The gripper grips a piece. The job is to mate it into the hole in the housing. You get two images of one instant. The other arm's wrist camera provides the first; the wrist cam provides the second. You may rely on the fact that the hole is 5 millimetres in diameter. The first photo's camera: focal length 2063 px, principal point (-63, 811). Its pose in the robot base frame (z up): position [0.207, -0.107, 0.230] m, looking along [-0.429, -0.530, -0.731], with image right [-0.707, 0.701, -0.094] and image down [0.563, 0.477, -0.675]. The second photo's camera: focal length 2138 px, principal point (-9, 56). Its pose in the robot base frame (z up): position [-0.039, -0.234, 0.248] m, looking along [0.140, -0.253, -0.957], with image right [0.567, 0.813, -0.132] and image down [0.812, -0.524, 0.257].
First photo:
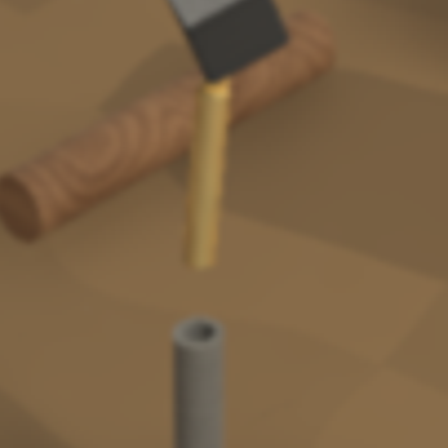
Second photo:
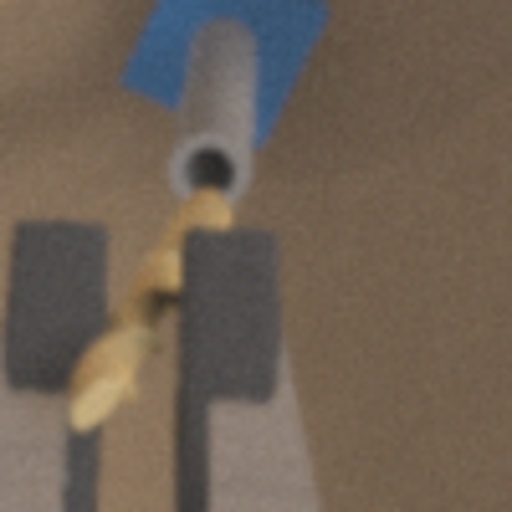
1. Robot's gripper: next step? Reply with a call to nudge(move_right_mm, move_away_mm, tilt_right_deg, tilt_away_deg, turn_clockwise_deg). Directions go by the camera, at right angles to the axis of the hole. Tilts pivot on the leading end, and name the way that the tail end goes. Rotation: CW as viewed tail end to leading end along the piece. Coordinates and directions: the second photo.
nudge(-0.1, 0.0, 6, 6, 0)
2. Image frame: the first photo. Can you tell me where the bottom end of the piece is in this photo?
(198, 263)
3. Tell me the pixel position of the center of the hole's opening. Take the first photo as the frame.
(198, 332)
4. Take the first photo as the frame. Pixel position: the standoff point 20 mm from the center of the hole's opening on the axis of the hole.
(198, 211)
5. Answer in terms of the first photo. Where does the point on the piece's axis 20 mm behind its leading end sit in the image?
(209, 127)
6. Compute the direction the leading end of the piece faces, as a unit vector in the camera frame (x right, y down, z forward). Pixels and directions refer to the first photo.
[0.00, 0.76, 0.65]
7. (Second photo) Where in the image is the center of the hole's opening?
(209, 171)
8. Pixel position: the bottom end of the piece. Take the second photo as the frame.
(207, 212)
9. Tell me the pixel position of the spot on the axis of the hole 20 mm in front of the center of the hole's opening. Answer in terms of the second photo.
(201, 243)
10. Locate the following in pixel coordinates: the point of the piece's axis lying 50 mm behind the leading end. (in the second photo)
(113, 373)
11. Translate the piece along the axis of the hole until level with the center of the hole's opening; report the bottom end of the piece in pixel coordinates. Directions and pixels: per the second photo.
(211, 172)
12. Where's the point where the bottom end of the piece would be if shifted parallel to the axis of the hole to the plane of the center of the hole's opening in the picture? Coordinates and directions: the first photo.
(198, 332)
